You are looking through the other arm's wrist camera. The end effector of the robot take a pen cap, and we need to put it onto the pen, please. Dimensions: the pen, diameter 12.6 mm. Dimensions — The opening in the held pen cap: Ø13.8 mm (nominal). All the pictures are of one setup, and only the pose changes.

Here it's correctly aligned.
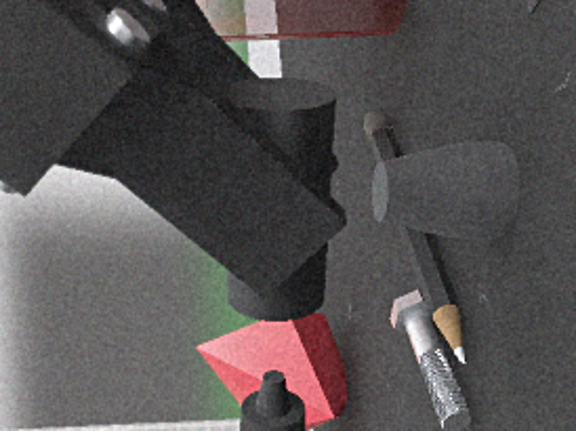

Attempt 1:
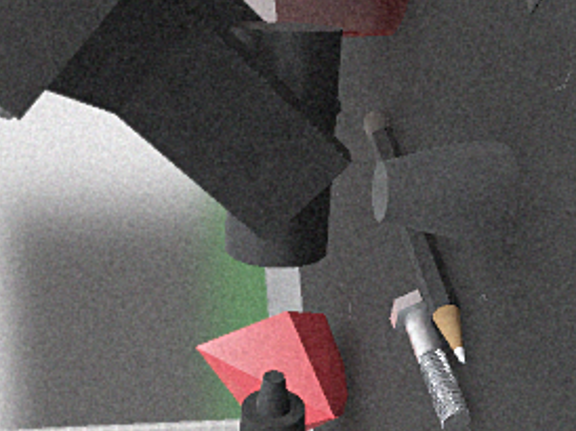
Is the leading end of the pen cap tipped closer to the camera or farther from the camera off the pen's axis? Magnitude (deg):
8° closer
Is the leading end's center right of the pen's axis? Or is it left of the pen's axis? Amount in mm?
0 mm
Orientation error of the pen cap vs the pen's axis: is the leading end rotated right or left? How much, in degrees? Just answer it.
1° left
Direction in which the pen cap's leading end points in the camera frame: [-0.03, 0.90, 0.43]

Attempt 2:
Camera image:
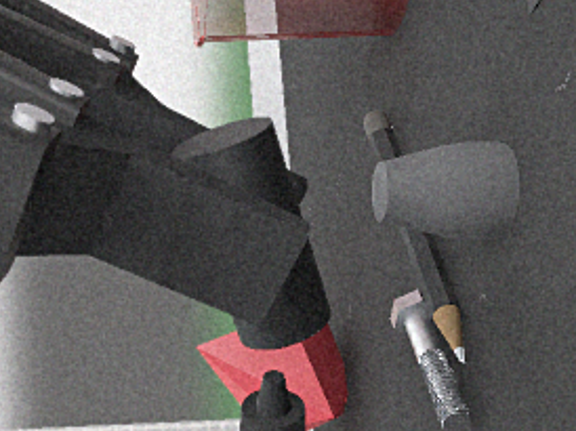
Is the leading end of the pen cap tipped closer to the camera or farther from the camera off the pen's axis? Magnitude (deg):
5° closer
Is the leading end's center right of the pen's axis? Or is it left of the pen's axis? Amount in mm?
2 mm right
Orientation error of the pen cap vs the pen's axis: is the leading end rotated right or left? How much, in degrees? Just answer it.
18° right
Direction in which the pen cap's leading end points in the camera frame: [0.30, 0.84, 0.44]

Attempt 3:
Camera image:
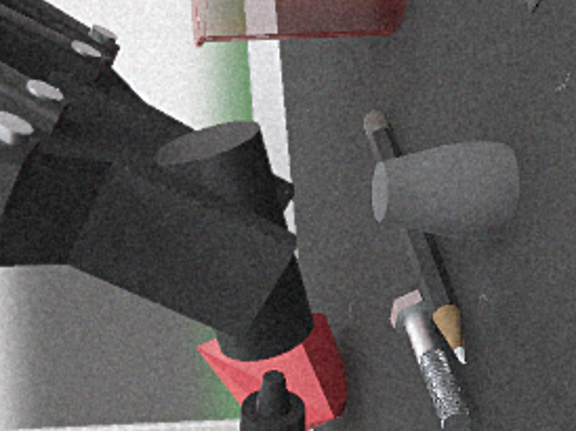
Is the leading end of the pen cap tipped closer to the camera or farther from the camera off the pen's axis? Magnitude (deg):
3° closer
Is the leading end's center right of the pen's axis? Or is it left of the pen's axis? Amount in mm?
1 mm left
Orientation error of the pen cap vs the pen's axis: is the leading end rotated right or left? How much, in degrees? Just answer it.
16° right
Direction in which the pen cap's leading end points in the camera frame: [0.27, 0.83, 0.48]

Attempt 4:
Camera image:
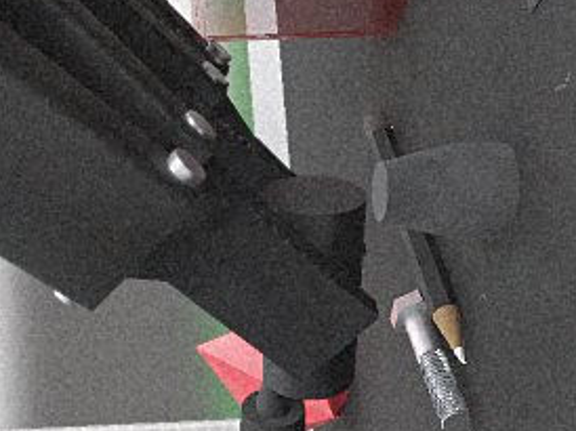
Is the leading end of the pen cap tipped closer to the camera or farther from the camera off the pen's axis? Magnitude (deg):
1° closer
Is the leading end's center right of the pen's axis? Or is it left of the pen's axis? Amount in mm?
6 mm right
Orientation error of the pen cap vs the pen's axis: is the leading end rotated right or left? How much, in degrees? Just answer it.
1° right
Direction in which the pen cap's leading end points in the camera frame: [0.00, 0.84, 0.54]

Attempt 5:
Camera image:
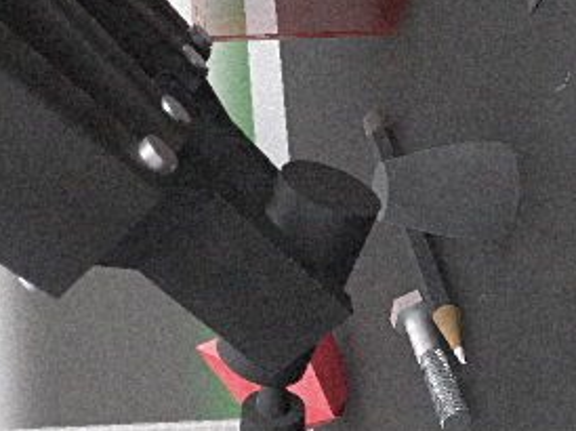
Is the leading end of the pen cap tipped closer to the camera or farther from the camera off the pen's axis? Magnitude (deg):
2° farther
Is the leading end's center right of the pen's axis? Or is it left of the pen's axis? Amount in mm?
2 mm left
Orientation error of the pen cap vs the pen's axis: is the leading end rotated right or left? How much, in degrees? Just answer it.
18° left
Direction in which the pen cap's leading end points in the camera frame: [-0.32, 0.77, 0.55]

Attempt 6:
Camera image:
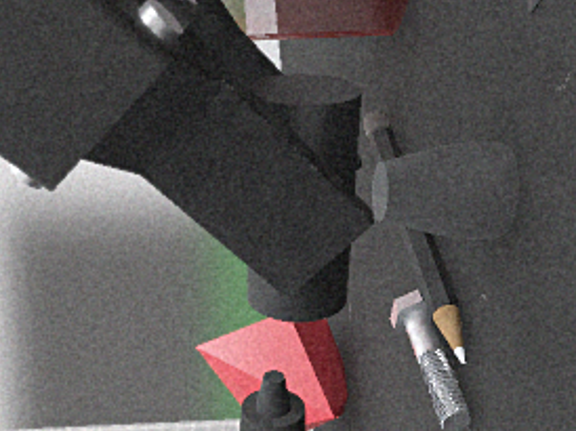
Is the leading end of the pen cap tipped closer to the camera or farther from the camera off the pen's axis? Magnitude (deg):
1° closer
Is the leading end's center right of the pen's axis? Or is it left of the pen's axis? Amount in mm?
3 mm right
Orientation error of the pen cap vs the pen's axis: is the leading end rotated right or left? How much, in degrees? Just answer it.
0°
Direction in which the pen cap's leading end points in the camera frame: [-0.01, 0.85, 0.53]

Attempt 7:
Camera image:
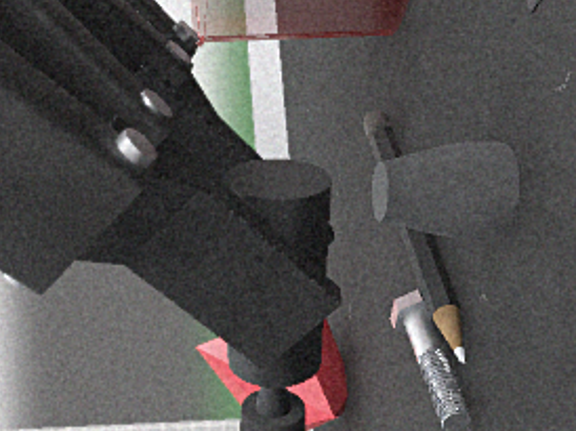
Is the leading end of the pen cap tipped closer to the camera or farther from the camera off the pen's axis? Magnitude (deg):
0°
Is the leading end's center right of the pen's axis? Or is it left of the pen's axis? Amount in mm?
0 mm
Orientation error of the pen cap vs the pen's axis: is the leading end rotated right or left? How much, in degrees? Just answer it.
0°
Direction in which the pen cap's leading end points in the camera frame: [-0.01, 0.83, 0.55]
